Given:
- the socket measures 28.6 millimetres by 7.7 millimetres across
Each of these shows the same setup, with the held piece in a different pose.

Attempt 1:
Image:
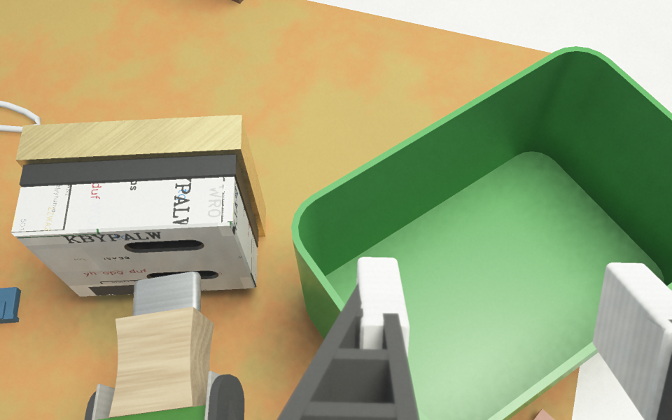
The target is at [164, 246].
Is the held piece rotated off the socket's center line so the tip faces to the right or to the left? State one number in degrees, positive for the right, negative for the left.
-3
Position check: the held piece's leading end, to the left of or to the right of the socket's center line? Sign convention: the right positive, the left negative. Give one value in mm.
2.1
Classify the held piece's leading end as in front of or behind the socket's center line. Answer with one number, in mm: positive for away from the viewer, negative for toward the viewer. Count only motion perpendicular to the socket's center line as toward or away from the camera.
-5.1
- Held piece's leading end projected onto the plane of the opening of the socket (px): [170, 241]

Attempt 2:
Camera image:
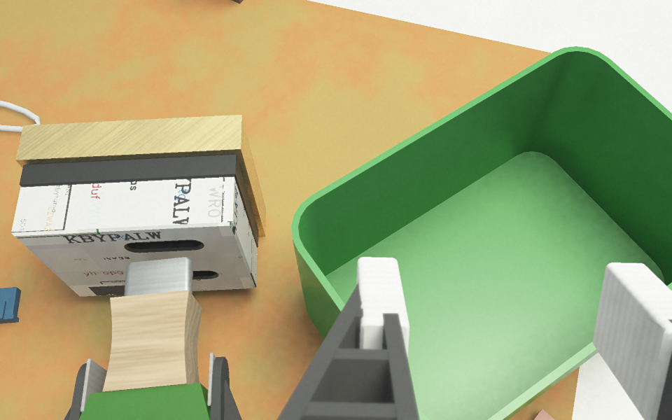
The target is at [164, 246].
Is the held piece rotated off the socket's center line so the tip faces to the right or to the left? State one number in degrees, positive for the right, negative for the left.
-2
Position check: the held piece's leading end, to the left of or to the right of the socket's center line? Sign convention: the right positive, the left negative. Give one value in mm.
-1.2
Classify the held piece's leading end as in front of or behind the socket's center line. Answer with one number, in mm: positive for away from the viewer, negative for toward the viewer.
1.6
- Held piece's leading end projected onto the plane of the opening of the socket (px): [161, 247]

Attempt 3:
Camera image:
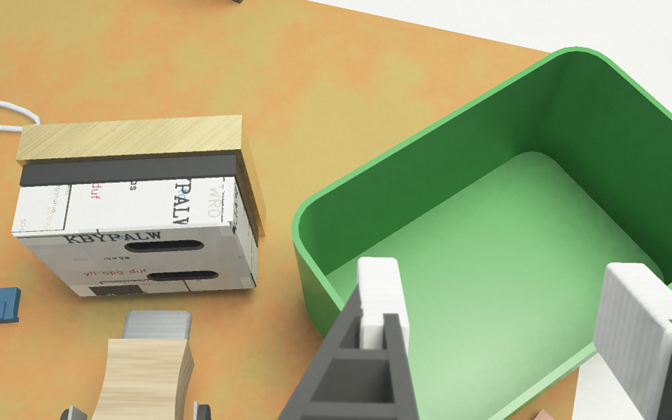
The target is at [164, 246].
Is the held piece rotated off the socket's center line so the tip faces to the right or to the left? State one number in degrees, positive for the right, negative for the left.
5
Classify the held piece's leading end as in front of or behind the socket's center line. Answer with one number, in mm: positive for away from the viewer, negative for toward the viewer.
16.1
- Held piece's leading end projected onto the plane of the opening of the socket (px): [164, 262]

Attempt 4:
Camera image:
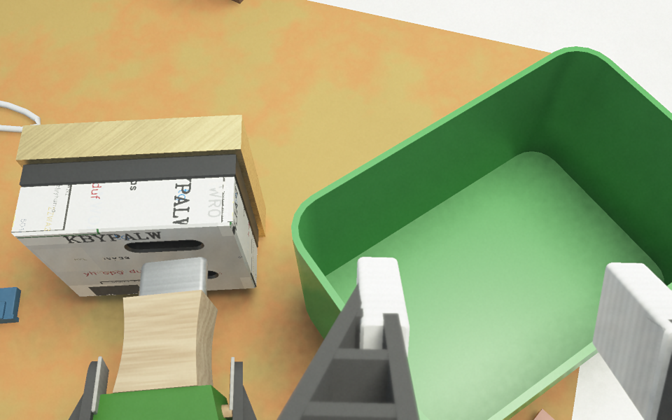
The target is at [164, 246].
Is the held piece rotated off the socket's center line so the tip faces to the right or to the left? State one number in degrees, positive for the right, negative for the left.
0
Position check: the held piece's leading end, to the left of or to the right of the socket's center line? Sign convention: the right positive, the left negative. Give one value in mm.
4.4
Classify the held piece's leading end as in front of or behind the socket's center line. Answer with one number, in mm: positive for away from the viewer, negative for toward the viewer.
-4.0
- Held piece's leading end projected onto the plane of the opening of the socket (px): [176, 242]
